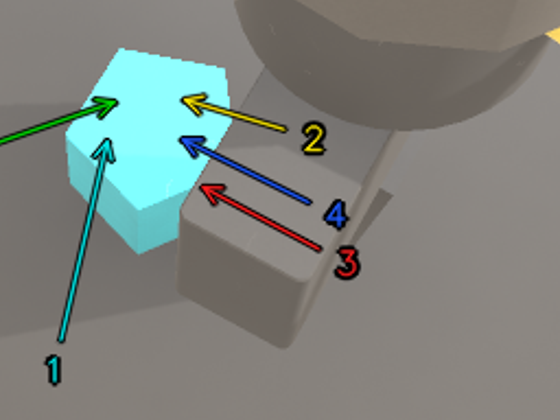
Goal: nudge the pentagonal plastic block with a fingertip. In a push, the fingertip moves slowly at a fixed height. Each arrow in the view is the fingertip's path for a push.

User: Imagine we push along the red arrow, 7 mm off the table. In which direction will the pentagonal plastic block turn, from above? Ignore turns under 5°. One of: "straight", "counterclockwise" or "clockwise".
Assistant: straight
